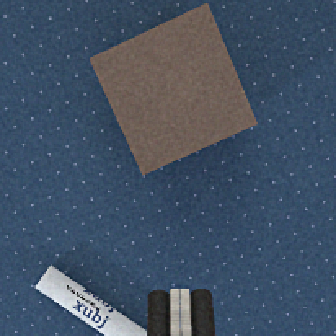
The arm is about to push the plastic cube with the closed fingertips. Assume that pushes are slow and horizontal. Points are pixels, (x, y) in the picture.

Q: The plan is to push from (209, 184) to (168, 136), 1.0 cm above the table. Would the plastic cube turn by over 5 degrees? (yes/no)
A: yes
